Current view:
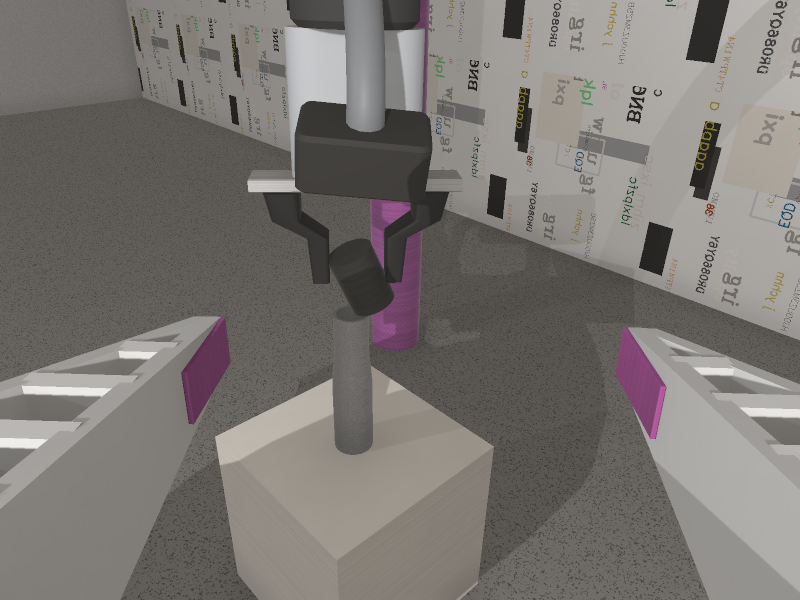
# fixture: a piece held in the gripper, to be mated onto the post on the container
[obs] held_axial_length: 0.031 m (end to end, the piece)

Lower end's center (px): (373,301)
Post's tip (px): (350,313)
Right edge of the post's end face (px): (368,313)
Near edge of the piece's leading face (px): (374,314)
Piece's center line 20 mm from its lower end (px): (357,270)
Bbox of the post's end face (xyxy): [332, 304, 368, 322]
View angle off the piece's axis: 59°
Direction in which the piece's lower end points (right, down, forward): [0.36, 0.77, 0.52]
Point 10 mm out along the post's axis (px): (350,296)
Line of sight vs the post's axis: 60°
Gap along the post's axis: 5.5 mm
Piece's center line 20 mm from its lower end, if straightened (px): (373,266)
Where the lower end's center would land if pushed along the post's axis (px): (373,311)

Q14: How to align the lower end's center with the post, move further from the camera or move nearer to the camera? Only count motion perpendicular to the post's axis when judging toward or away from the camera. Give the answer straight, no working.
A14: Nearer

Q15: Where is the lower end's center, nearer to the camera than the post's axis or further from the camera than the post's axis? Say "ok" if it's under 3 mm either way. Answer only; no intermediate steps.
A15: ok

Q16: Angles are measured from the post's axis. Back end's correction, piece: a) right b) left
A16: a

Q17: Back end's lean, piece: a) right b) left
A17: b

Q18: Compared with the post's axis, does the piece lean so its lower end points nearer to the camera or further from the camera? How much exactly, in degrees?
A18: 4° further

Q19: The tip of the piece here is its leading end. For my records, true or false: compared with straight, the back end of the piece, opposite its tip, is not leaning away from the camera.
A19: True
